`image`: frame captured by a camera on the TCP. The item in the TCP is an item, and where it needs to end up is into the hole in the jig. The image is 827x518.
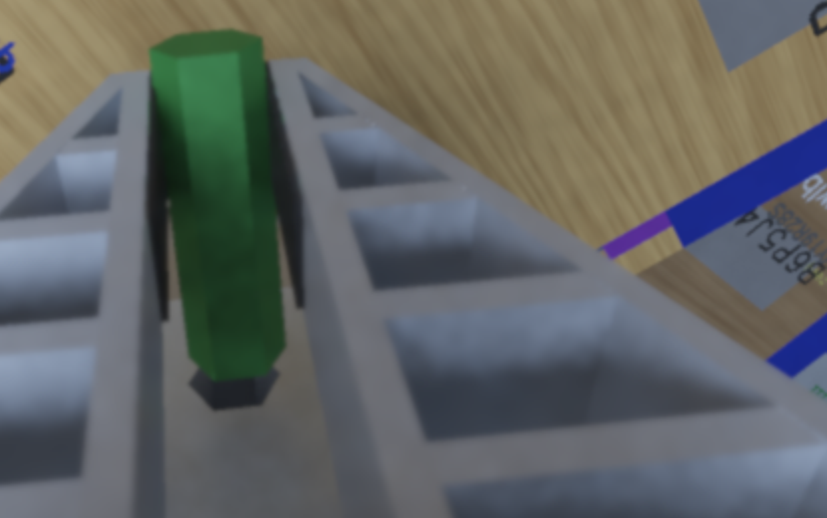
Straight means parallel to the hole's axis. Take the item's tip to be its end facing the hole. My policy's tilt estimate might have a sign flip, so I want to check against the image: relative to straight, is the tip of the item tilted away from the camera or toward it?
The tip is tilted toward the camera.

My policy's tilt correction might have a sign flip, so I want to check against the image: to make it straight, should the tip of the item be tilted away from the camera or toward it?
The tip should be tilted away from the camera.

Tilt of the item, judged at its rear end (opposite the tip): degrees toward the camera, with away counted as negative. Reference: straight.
-7.1°

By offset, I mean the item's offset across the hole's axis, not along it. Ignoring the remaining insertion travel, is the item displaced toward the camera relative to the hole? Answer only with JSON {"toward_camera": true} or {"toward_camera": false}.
{"toward_camera": true}

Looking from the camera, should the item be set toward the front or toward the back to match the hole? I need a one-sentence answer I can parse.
It should be set toward the back.

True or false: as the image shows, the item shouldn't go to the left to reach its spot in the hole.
False

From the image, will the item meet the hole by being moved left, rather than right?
Yes

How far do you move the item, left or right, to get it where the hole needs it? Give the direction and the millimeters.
1 mm left
